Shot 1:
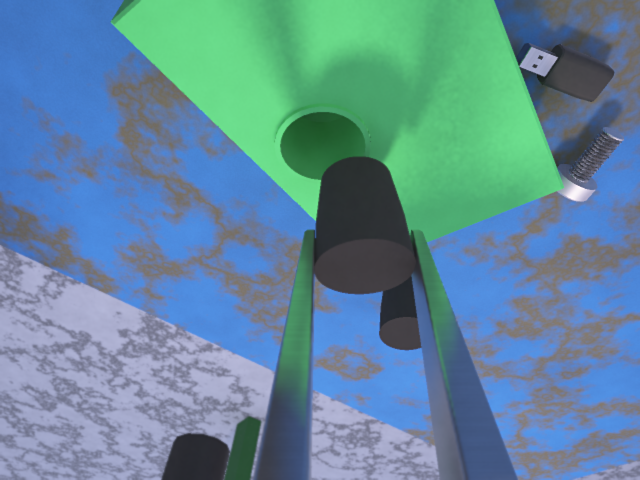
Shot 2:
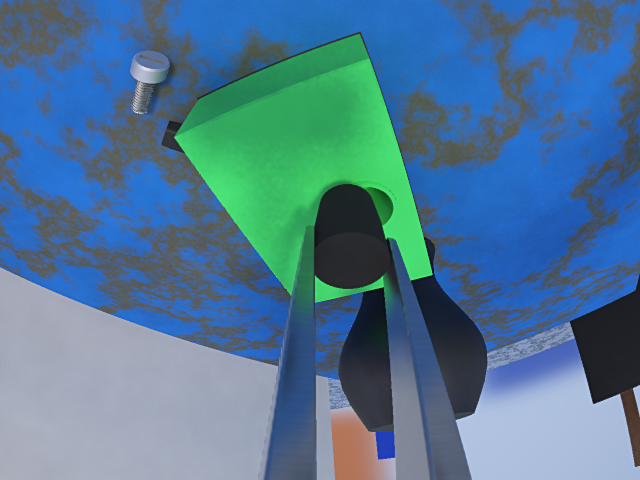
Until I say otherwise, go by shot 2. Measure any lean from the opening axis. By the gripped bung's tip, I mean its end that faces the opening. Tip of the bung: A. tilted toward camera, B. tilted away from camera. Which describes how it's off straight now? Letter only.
B

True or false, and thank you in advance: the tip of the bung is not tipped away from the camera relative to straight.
False

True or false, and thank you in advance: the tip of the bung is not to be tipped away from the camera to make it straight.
True

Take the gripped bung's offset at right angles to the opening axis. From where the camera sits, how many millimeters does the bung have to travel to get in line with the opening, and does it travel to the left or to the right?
8 mm, to the right

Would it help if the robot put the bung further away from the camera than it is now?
Yes
